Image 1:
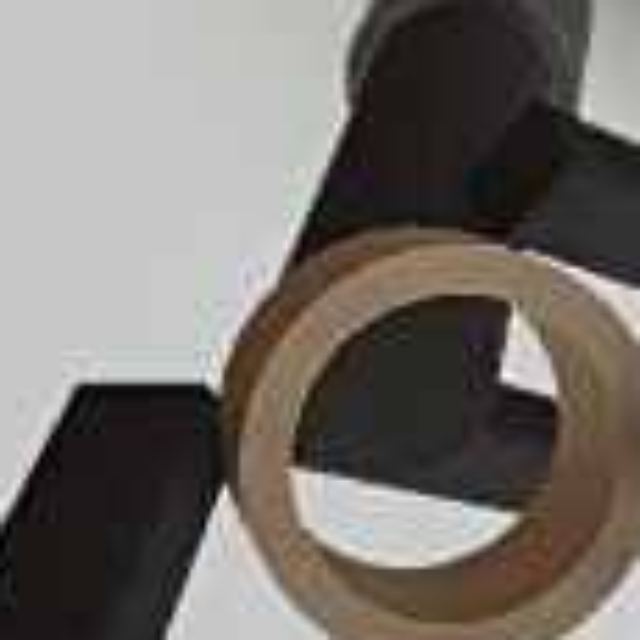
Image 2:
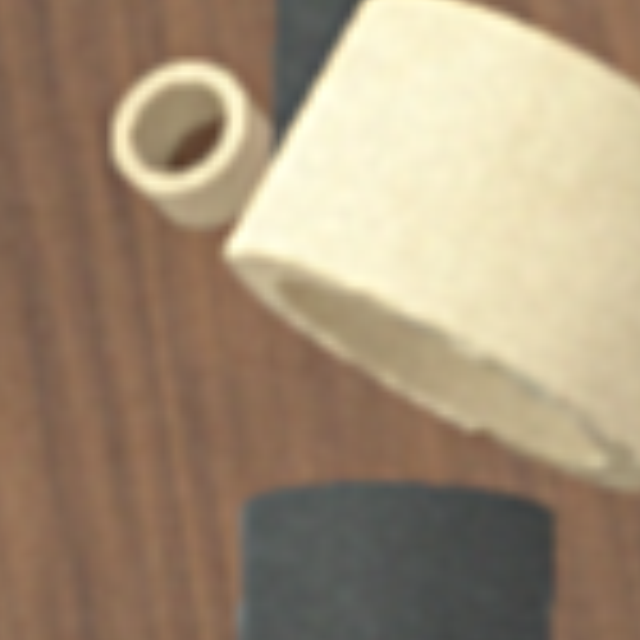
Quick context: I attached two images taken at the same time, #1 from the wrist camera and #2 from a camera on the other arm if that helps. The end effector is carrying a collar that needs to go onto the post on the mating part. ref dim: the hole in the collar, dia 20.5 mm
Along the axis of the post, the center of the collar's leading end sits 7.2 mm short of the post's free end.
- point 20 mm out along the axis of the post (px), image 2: (408, 169)
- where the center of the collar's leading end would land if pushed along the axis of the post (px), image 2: (437, 503)
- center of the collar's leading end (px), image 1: (413, 420)
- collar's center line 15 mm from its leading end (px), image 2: (566, 143)
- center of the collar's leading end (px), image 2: (440, 375)
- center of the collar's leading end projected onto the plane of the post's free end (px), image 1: (426, 370)
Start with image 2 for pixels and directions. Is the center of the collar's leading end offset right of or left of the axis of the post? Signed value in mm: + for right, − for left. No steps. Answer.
2.0
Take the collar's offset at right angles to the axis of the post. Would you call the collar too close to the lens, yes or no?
Yes
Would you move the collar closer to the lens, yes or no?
No
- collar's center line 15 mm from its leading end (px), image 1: (457, 457)
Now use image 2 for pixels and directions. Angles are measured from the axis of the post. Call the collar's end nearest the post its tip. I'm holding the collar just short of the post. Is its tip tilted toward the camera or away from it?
Away from the camera.
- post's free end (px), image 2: (400, 512)
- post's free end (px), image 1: (375, 369)
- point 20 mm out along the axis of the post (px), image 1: (329, 520)
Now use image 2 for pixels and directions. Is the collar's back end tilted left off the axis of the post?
no
